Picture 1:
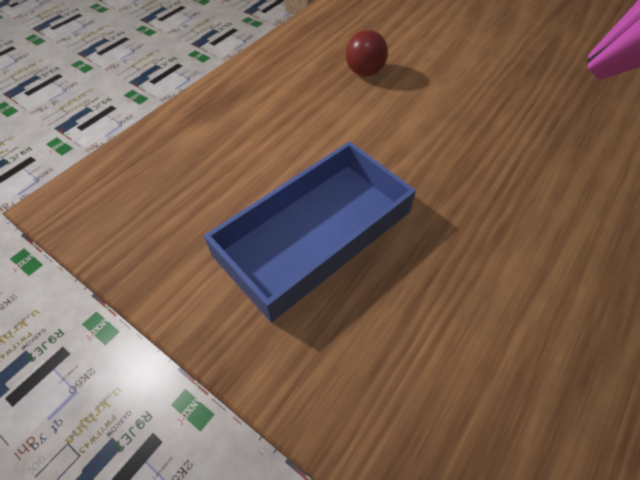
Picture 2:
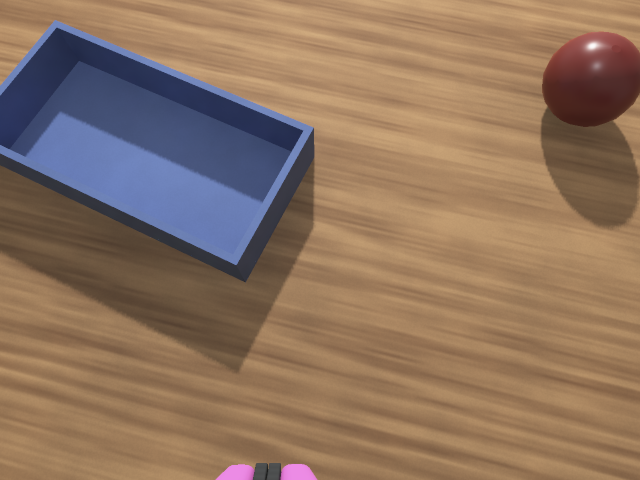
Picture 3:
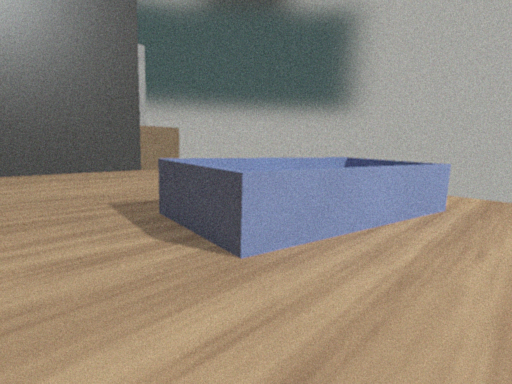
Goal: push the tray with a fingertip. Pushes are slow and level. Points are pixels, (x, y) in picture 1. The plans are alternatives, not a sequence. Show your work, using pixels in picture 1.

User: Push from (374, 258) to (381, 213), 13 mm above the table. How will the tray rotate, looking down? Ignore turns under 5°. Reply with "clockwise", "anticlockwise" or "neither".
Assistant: Center of mass: (314, 226)
Looking along the push, its line passes 56 mm right of the center of mass.
Pushing on the right turns it counterclockwise.
Answer: anticlockwise

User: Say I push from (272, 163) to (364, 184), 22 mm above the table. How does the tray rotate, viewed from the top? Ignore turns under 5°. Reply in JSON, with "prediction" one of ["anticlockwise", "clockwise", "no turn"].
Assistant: Center of mass: (314, 226)
Looking along the push, its line passes 50 mm left of the center of mass.
Pushing on the left turns it clockwise.
Answer: {"prediction": "clockwise"}

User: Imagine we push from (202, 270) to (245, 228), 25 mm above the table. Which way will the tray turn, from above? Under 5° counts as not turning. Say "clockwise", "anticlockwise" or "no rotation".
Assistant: Center of mass: (314, 226)
Looking along the push, its line passes 39 mm left of the center of mass.
Pushing on the left turns it clockwise.
Answer: clockwise

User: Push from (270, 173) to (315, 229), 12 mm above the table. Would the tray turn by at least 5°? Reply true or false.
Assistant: Center of mass: (314, 226)
Looking along the push, its line passes 2 mm right of the center of mass.
That leaves almost no lever to turn it.
Answer: false
